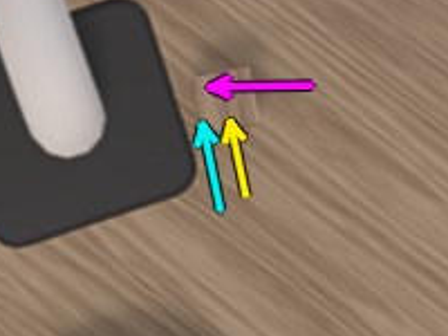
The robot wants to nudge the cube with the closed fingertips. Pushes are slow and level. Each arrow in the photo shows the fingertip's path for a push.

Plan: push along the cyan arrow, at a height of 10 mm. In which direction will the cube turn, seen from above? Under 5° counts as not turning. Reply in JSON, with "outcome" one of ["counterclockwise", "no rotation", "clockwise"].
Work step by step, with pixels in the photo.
The push goes from (220, 209) to (202, 124).
In the photo, it goes mostly up.
The center of mass is at (225, 102).
The push's line passes left of the center of mass.
Pushing up, left of the center of mass, turns it clockwise.
Answer: {"outcome": "clockwise"}
